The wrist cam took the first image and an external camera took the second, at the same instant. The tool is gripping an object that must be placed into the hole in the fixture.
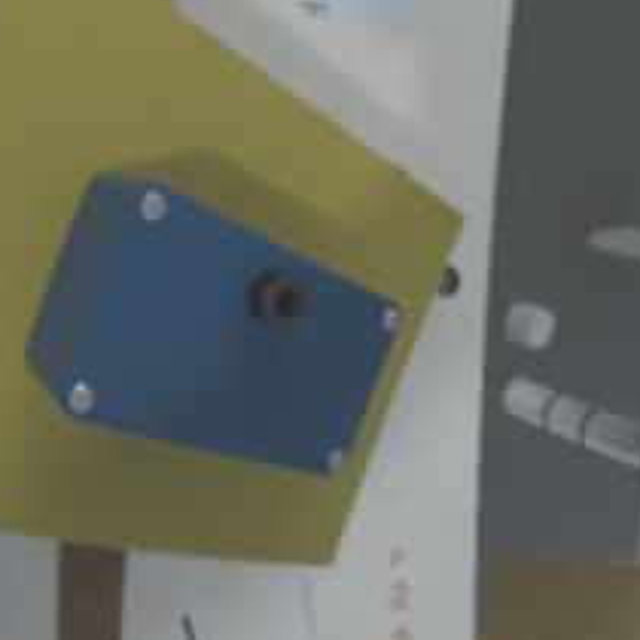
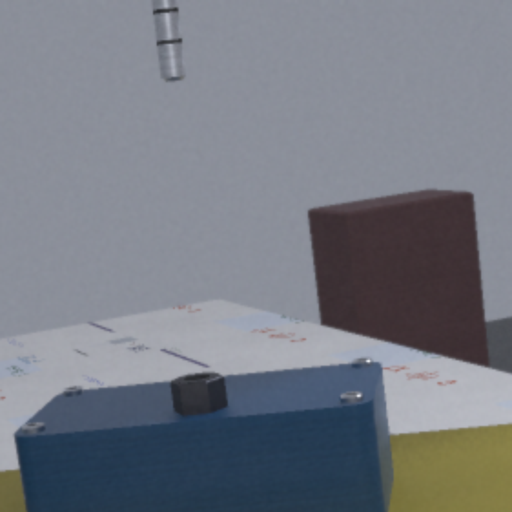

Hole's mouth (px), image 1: [286, 303]
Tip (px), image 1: [513, 394]
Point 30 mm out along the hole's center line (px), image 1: [362, 335]
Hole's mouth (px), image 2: [196, 377]
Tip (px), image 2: [173, 81]
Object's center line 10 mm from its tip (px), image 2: [169, 40]
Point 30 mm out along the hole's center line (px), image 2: [181, 263]
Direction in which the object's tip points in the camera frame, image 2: [0.10, 0.97, 0.21]
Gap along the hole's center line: 76 mm
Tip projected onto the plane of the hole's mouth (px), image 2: [213, 376]
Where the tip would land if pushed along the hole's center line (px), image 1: [273, 297]
